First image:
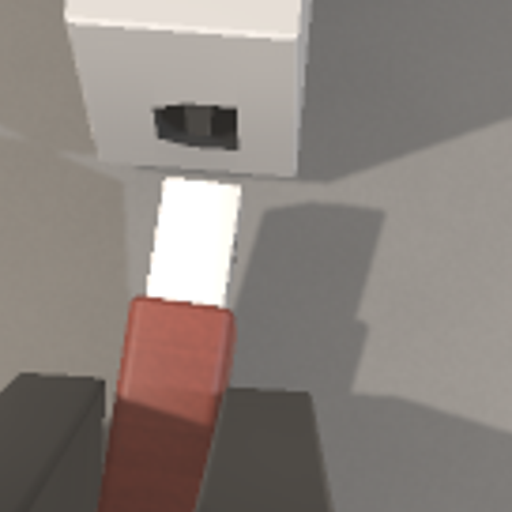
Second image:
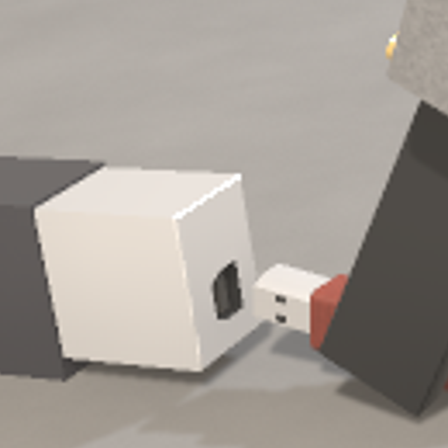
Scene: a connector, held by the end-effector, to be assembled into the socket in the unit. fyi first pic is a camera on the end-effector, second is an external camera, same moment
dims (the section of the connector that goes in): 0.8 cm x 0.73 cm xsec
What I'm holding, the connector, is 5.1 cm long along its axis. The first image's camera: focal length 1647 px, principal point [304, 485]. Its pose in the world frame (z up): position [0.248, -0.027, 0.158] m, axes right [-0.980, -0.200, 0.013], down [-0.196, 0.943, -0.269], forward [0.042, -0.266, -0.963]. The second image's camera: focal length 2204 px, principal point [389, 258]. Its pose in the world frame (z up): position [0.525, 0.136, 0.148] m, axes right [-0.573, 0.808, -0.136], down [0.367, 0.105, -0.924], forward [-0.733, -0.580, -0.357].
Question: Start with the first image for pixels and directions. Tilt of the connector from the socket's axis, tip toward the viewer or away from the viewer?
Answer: Toward
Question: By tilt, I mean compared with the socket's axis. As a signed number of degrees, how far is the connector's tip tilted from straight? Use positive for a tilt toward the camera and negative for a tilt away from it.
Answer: +9.9°
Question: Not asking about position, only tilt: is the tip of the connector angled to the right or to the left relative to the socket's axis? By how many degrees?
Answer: Right, 2.8°
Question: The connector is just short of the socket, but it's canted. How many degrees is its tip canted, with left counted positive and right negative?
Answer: -2.8°
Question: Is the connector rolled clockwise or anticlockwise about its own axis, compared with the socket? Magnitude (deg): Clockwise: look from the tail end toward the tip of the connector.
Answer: Clockwise, 1.1°
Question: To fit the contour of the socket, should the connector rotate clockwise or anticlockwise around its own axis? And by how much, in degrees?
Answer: Anticlockwise, 1.1°
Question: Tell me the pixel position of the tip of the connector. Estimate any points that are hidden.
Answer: [205, 190]
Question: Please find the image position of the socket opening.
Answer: [196, 126]
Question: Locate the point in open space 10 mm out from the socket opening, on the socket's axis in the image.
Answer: [186, 221]
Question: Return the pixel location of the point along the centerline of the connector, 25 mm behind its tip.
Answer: [165, 446]
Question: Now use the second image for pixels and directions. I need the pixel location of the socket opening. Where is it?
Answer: [227, 292]
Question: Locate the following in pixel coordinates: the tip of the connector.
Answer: [264, 292]
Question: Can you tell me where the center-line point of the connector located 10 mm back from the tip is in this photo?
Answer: [314, 307]
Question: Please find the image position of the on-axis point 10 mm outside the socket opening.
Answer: [277, 296]
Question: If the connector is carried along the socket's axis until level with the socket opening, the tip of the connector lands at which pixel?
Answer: [231, 289]
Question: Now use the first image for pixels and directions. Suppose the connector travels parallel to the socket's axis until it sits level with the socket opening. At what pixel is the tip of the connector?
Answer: [211, 128]
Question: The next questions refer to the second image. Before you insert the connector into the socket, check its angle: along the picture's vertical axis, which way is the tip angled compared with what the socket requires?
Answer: Up
